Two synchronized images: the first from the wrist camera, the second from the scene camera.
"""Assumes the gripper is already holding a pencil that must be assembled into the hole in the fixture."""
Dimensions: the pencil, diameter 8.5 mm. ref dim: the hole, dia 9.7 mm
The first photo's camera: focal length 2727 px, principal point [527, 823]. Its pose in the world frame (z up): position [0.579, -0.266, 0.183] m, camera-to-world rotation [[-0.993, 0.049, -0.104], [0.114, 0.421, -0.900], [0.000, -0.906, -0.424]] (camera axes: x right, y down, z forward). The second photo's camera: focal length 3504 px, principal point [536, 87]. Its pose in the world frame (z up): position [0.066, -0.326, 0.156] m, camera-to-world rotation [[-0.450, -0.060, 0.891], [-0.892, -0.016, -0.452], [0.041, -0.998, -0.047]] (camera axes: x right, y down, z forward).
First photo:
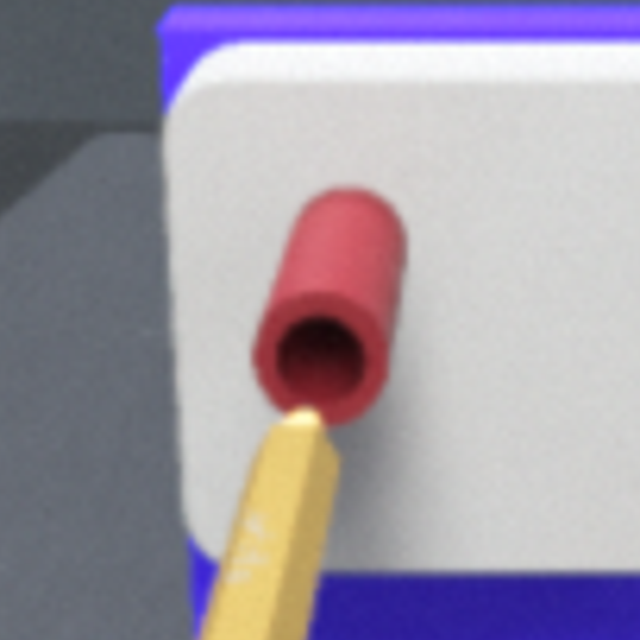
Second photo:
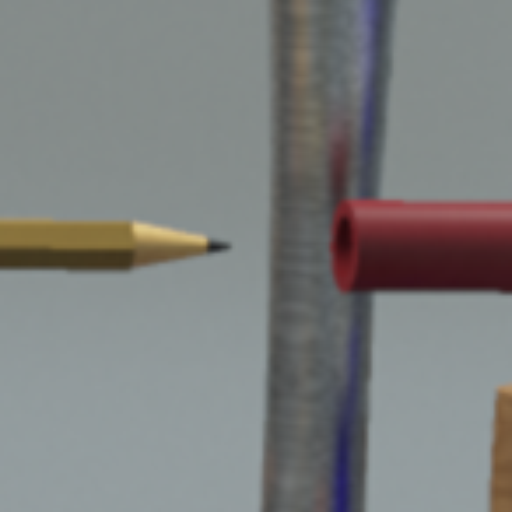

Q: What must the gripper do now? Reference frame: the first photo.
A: It's lined up and straight, so slide it straight in.
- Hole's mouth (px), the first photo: [320, 359]
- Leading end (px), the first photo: [308, 411]
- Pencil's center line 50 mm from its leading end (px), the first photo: [264, 586]
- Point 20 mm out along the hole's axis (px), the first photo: [307, 414]
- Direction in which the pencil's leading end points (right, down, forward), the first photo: [0.00, -0.42, 0.91]
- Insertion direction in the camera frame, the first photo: [0.00, -0.42, 0.91]
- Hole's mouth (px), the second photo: [344, 246]
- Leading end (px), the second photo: [230, 246]
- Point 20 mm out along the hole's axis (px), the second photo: [220, 245]
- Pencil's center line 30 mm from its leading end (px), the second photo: [40, 245]
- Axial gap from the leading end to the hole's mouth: 18.4 mm
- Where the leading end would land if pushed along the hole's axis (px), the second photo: [344, 247]
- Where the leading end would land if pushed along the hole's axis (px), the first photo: [321, 360]
